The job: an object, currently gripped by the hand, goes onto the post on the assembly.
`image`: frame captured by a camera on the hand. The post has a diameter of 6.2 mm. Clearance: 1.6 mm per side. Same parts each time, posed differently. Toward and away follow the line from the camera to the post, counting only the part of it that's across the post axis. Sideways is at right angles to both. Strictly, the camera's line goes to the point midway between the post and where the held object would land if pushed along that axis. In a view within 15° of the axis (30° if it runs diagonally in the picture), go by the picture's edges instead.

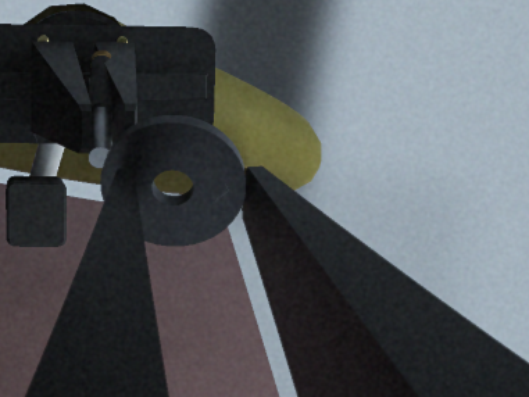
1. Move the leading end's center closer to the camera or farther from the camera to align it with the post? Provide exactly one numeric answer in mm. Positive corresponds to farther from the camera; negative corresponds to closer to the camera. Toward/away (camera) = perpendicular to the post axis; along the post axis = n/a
1.9

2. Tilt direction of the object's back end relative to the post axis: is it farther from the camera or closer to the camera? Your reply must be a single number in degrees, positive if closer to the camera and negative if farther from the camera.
1

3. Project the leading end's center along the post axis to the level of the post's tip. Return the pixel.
[166, 145]

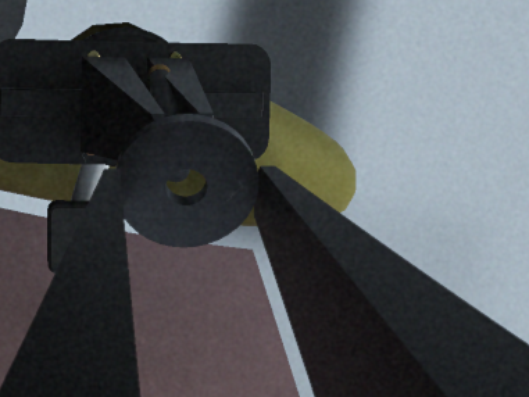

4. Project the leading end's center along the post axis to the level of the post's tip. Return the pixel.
[184, 170]

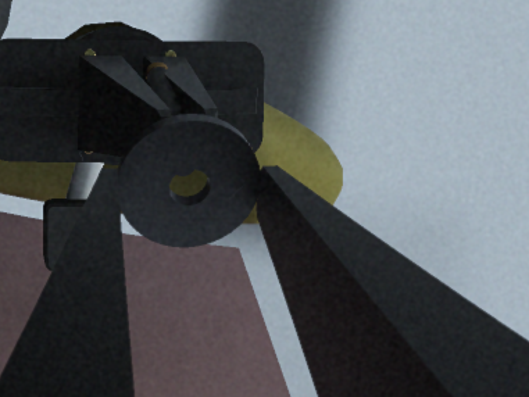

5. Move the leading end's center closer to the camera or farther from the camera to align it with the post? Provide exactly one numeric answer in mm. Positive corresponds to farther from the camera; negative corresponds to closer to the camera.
0.0

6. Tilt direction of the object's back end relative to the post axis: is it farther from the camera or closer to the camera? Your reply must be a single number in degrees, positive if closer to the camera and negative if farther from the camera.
0

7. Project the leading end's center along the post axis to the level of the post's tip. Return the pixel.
[183, 165]

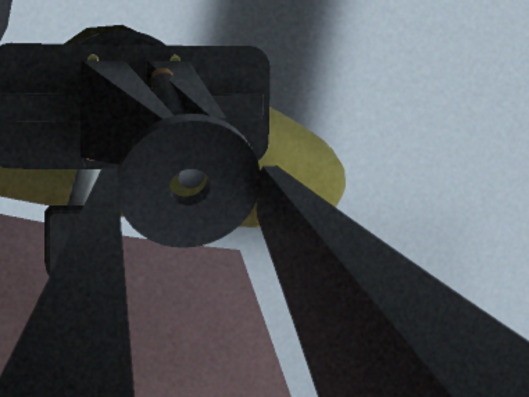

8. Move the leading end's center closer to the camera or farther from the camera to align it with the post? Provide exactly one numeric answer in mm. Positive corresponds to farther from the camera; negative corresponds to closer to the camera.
0.8

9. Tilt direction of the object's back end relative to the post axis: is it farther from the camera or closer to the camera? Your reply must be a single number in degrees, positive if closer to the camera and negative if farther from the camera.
0

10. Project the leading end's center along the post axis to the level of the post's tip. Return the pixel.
[186, 175]

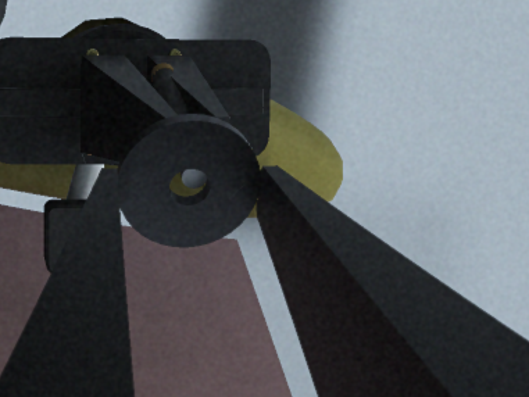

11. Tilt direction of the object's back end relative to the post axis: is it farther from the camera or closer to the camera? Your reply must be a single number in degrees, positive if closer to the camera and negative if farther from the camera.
1

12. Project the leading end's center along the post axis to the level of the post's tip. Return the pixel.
[187, 177]

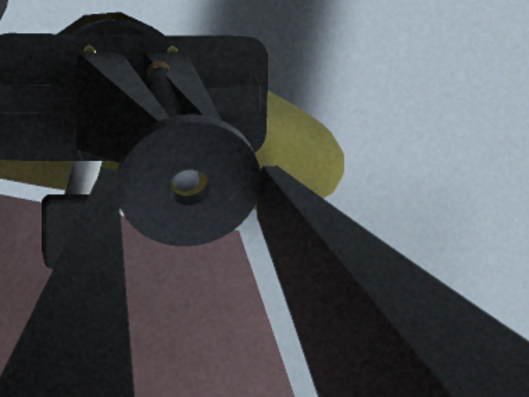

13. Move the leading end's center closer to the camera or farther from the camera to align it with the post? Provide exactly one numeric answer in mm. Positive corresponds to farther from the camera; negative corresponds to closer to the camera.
0.6

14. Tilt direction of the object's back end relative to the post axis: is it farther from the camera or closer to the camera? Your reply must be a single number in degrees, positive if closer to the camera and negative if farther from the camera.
0

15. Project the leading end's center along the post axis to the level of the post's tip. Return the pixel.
[187, 177]

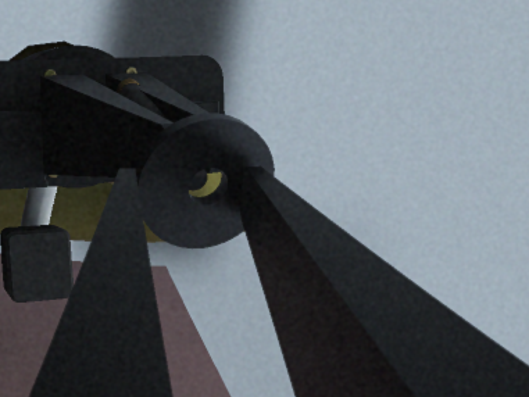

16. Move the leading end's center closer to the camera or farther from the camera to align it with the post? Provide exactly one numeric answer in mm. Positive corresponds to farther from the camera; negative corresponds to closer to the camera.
0.2

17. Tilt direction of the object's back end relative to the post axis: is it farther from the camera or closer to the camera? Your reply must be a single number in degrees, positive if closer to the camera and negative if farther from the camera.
0

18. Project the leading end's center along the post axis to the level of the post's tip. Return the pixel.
[199, 175]
